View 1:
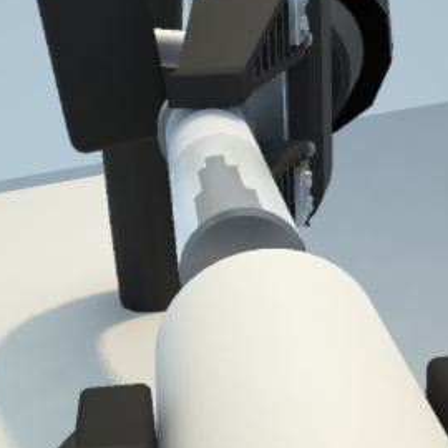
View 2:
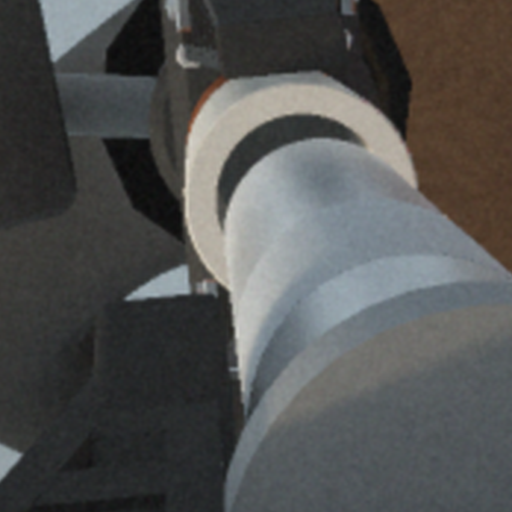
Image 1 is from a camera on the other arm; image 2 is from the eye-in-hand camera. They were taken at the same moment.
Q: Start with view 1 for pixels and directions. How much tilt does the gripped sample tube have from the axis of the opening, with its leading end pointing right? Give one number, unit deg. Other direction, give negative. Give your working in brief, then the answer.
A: Leading end at (244, 271)
50 mm back along its center line: (221, 189)
If it were straight, that would be at (221, 189)
The difference has a component of 0.0 px left
At about 4.59 px/mm, that's 0.0 / 4.59 = 0.0 mm
Its rear end leans asin(0.0 / 50) = 0° that way
Final answer: 0
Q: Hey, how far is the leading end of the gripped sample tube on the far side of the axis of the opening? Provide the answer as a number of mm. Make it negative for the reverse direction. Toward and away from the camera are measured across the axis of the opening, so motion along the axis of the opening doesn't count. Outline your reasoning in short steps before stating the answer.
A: Leading end at (244, 271), opening at (267, 354)
Gap along the axis ≈ 32.4 mm
Pushed straight in, it lands at (267, 355)
Its miss has a component of 0.6 px farther from the camera
Scale that way ≈ 6.44 px/mm
Offset = 0.6 / 6.44 = 0.1 mm
Final answer: 0.1
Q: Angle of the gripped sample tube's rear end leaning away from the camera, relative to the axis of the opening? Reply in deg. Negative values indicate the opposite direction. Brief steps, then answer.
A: Leading end at (244, 271)
50 mm back along its center line: (221, 189)
If it were straight, that would be at (221, 189)
The difference has a component of 0.2 px farther from the camera
At about 4.4 px/mm, that's 0.2 / 4.4 = 0.0 mm
Its rear end leans asin(0.0 / 50) = 0° that way
Final answer: 0
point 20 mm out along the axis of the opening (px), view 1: (252, 298)
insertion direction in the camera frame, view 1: [0.02, 0.40, -0.92]
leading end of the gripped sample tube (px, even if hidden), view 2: (320, 234)
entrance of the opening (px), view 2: (301, 199)
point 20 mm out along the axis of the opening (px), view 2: (312, 220)
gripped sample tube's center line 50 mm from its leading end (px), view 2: (365, 320)
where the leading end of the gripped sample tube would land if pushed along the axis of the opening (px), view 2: (302, 198)
